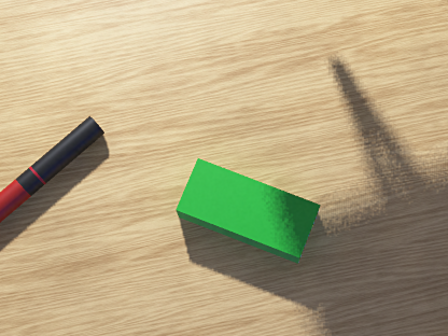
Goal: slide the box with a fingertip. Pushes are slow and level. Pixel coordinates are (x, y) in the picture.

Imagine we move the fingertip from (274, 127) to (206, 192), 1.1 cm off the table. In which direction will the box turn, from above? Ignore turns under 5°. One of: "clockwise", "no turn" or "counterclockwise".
counterclockwise
